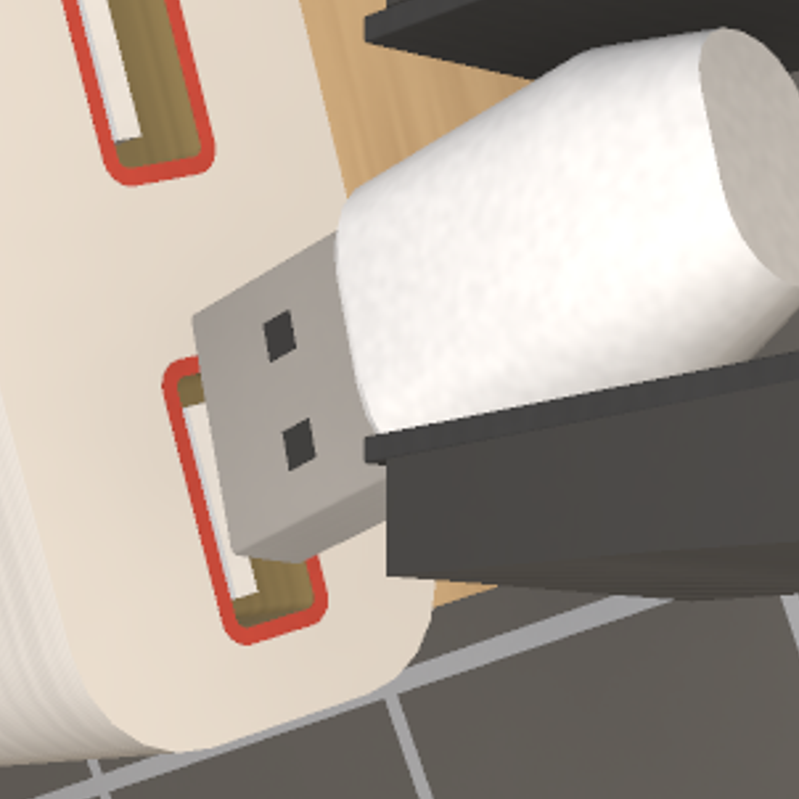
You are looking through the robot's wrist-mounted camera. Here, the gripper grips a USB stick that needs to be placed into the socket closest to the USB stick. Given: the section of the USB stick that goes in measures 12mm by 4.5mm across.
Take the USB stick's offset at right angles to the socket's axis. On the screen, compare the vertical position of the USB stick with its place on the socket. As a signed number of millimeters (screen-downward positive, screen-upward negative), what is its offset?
-2.5 mm
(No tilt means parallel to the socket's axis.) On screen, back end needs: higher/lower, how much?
Lower, 12°
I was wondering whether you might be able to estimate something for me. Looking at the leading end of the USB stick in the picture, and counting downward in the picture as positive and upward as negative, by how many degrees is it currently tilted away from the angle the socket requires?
+12°
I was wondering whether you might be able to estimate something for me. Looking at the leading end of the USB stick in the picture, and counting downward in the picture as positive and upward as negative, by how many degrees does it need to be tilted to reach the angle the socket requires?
-12°
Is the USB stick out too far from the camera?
No
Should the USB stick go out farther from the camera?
Yes
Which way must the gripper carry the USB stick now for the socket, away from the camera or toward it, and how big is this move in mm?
Away from the camera, 3.0 mm.
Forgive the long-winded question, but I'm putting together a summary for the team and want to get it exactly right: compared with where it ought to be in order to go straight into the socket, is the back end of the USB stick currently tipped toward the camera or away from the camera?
Away
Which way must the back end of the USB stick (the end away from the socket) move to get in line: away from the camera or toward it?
Toward it
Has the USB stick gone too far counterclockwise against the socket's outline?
No
